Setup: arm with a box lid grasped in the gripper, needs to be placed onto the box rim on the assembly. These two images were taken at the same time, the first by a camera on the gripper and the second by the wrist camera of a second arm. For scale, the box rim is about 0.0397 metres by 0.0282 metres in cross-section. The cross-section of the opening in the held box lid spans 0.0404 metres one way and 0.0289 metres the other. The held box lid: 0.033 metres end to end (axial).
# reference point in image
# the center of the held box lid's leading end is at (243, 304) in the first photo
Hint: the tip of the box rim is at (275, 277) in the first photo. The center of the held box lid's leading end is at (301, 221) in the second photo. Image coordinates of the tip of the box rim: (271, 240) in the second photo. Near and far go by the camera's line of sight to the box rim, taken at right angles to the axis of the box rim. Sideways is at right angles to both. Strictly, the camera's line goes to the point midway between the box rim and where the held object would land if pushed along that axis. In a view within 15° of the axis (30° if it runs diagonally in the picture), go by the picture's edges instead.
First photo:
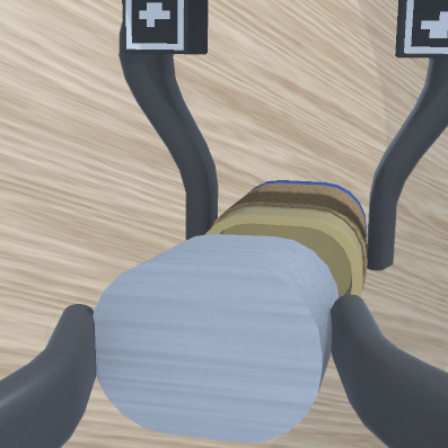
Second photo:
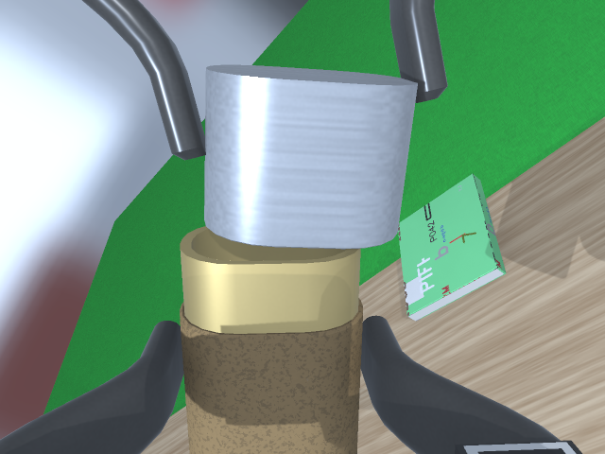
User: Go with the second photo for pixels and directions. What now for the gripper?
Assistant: Tilt the box lid's tail end 4 degrees to the left, pivoting on its leading end. Turn it 2 degrees clockwise, as seen from its tail end. Move the box lid 6.8 mm to the left and 6.8 mm toward the viewer. Then guide it straight on.
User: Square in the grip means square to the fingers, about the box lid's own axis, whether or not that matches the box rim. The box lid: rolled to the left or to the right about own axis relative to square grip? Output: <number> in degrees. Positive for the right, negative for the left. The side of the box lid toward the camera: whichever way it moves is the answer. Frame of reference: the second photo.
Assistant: -1
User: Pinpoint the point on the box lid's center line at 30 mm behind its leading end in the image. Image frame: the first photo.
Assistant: (206, 345)
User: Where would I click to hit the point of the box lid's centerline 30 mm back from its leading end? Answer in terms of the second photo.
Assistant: (310, 90)
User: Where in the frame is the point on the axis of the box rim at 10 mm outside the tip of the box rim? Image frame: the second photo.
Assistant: (270, 196)
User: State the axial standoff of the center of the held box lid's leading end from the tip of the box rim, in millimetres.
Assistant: 2.1 mm
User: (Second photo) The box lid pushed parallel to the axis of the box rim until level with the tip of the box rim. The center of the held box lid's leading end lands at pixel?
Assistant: (301, 230)
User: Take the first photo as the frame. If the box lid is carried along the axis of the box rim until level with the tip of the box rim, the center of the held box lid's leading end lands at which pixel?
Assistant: (245, 302)
